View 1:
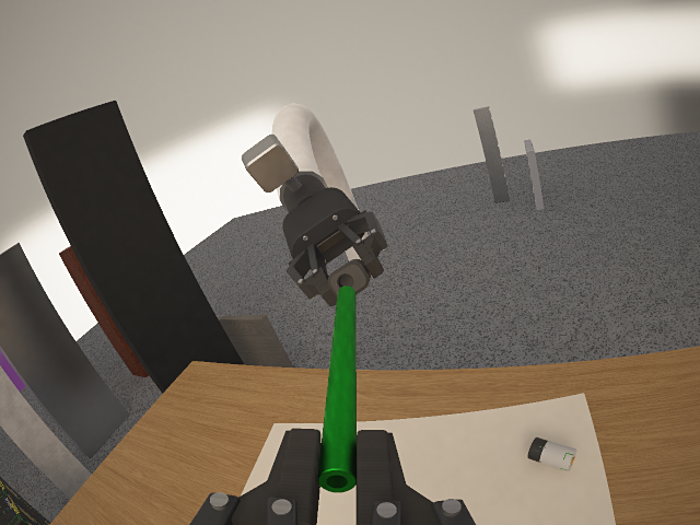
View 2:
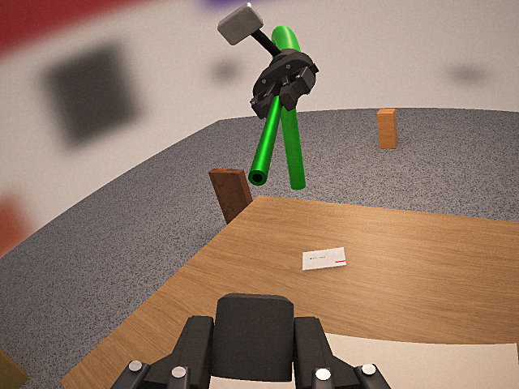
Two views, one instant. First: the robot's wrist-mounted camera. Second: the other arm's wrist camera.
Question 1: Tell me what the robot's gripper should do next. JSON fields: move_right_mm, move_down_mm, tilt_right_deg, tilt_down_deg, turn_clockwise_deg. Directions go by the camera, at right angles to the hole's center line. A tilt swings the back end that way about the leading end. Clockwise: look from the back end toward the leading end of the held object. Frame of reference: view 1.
{"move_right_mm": -7.6, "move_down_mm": 1.3, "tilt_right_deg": -4, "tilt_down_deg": -13, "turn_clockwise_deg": 0}
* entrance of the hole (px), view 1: [345, 282]
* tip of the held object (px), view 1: [346, 294]
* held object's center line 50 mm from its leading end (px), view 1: [344, 335]
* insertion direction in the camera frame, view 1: [0.08, -0.07, 0.99]
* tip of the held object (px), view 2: [257, 178]
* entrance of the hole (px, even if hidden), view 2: [262, 301]
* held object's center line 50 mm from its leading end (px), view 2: [267, 138]
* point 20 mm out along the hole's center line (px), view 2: [264, 258]
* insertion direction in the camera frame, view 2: [-0.07, 0.77, -0.63]
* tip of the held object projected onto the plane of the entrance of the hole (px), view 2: [245, 302]
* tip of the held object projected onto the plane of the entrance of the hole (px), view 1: [355, 280]
